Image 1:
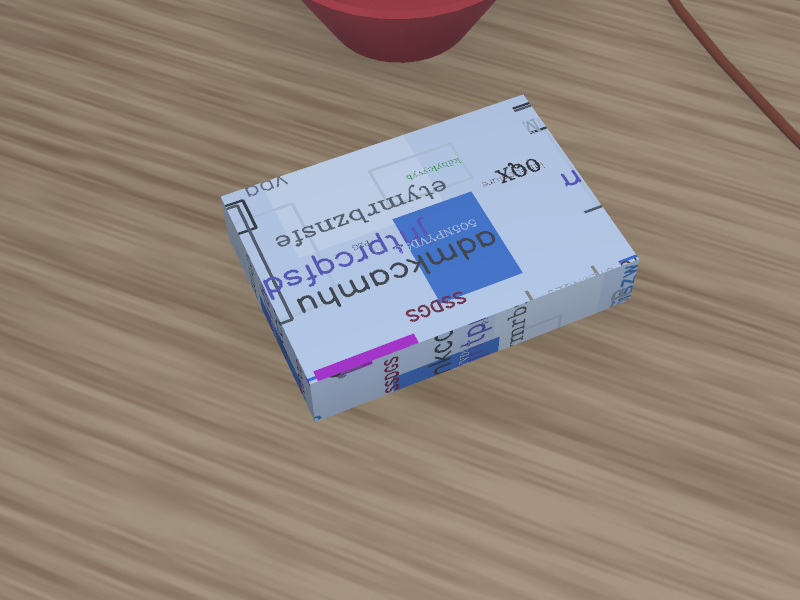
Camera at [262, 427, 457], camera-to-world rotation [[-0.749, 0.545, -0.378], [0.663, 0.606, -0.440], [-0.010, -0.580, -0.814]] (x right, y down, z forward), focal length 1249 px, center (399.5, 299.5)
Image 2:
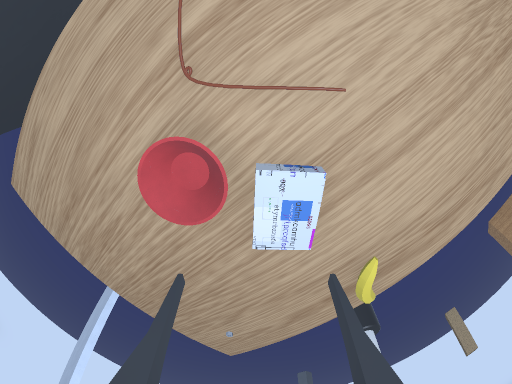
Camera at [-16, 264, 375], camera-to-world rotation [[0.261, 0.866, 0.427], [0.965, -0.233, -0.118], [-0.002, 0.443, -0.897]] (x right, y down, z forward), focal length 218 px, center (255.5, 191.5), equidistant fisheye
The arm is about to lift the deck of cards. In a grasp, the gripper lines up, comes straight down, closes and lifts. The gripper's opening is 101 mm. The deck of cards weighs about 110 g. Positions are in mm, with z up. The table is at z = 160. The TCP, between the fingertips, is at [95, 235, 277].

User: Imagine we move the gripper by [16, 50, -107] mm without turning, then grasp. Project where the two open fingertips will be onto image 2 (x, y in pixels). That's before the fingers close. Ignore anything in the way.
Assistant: [258, 205] and [346, 204]

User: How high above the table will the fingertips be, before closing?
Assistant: 10 mm

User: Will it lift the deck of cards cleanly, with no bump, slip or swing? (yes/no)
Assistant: no
